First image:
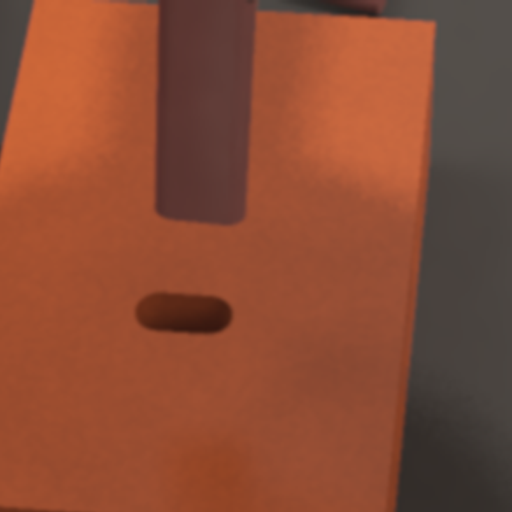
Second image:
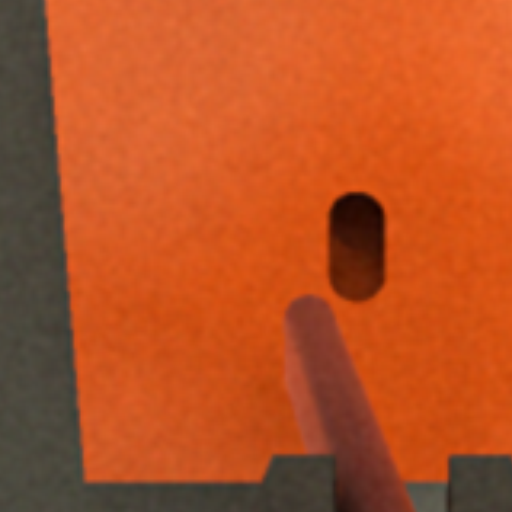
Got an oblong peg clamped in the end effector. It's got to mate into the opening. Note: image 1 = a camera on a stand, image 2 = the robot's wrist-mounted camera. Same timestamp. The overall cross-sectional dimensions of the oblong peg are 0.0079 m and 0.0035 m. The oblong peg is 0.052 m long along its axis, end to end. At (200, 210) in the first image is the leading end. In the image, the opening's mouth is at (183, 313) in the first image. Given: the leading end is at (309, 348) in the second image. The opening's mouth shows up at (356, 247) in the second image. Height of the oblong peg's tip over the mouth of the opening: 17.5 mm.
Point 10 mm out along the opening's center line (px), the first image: (178, 240)
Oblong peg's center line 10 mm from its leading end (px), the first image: (203, 114)
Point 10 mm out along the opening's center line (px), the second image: (353, 283)
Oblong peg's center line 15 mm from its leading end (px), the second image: (339, 434)
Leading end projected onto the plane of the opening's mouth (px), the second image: (320, 278)
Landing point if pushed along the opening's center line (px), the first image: (207, 340)

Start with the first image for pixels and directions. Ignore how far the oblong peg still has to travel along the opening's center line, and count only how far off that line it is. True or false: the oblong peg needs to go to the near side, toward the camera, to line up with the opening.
False

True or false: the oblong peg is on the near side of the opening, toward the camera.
True

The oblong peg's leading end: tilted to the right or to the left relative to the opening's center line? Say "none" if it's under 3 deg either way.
Left

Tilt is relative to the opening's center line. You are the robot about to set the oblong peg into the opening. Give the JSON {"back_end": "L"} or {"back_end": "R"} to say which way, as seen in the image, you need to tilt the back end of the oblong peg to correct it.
{"back_end": "L"}

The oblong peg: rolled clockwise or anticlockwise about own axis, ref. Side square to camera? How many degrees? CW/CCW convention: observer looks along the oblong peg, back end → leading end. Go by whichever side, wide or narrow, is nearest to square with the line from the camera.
6 deg clockwise

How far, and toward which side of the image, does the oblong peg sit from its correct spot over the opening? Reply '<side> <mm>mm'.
right 2mm

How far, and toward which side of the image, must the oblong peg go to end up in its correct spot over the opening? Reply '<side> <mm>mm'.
left 2mm

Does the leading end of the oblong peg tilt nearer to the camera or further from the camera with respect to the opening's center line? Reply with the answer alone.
Nearer

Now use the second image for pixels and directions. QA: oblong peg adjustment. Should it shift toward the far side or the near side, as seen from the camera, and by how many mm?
Near side, 3 mm

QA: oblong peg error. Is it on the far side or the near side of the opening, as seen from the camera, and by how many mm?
Far side, 3 mm

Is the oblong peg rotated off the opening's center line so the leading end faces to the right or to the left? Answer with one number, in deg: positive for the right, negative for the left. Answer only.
-10

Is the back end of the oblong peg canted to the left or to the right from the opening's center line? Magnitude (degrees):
10 deg right
